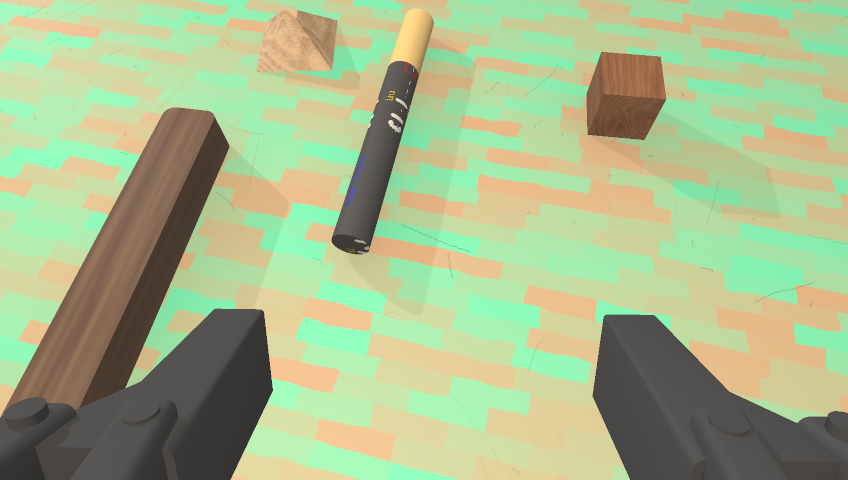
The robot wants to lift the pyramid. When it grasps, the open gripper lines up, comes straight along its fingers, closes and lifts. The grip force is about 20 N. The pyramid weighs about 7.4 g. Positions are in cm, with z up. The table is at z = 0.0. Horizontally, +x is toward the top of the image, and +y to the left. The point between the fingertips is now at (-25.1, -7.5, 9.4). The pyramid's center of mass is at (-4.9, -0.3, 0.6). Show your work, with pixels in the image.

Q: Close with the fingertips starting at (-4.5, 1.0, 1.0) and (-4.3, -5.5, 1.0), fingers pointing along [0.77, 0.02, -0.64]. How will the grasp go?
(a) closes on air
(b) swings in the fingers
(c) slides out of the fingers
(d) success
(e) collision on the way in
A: Open fingertips: (269, 24) and (391, 20)
Their height above the table: 1.0 cm
Way in: a finger hits the marker at (409, 38).
Answer: e
